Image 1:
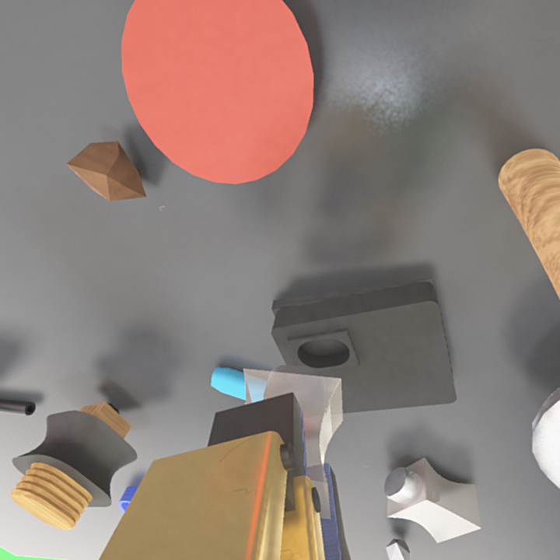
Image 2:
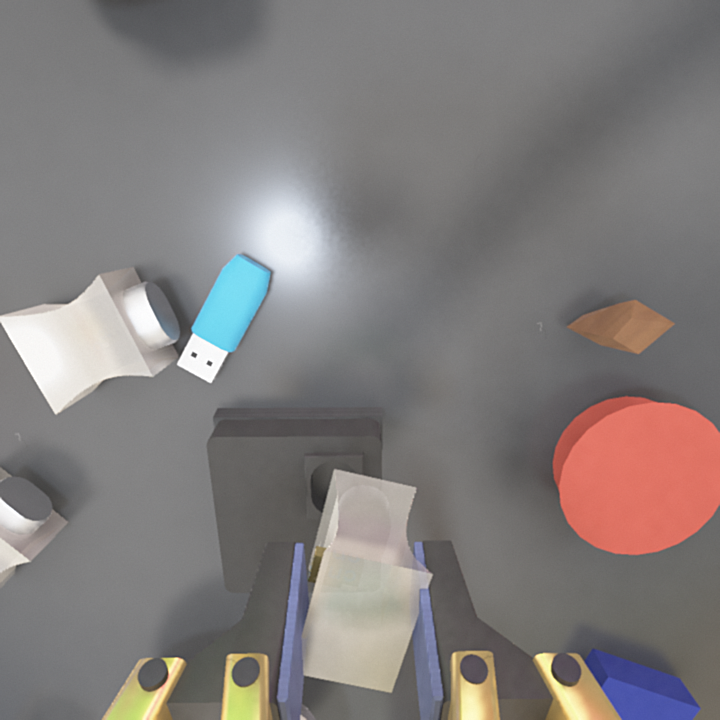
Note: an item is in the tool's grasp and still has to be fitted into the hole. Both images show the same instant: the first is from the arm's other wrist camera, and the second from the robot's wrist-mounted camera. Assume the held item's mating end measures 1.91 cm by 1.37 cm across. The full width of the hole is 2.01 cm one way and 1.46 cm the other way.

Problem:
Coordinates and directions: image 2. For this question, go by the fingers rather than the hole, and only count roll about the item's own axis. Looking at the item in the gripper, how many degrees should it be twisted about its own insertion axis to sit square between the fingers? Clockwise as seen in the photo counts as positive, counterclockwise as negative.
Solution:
-14°

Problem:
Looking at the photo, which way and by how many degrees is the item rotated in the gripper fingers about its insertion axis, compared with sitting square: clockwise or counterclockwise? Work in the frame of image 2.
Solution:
clockwise, 14°

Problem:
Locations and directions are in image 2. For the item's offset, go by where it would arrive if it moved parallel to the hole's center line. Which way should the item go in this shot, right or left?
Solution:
It should go left.

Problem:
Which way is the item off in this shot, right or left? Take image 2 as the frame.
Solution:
It's off to the right.

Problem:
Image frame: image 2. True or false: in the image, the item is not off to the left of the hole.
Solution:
True

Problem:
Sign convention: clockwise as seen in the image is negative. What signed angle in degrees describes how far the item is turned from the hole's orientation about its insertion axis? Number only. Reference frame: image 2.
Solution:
-14

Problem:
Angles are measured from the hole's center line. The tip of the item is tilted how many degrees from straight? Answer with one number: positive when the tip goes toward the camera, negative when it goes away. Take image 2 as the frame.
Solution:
-4°

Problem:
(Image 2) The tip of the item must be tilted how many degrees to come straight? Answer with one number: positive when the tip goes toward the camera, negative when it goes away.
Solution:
+4°

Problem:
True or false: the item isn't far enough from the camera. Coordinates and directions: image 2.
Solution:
True

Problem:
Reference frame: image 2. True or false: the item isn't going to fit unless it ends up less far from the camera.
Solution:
False

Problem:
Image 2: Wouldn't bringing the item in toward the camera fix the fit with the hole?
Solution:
No
